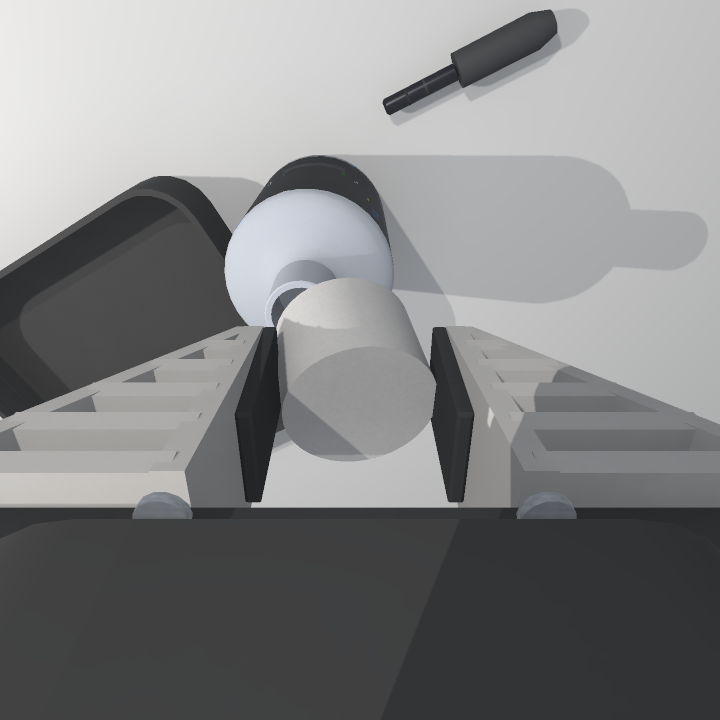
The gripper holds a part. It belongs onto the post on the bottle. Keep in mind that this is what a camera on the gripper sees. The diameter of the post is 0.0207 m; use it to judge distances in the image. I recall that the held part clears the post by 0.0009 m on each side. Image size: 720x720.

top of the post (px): (301, 316)
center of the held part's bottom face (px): (343, 335)
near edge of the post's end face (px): (305, 283)
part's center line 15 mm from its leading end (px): (355, 385)
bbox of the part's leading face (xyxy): [275, 276, 408, 386]
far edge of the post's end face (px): (298, 347)
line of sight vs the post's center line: 25°
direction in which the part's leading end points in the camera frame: [-0.16, -0.64, 0.75]
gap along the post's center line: 4.16 cm
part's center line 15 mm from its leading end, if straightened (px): (341, 372)
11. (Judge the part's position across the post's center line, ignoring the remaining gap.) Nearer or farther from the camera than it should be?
nearer
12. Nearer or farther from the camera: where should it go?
farther
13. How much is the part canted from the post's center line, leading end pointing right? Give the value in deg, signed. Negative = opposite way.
-11
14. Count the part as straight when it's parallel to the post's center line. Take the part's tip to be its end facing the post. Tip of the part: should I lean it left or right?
Right.
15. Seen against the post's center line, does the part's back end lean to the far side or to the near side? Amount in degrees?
10° to the far side
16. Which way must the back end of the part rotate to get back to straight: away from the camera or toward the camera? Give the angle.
Toward the camera, 10°
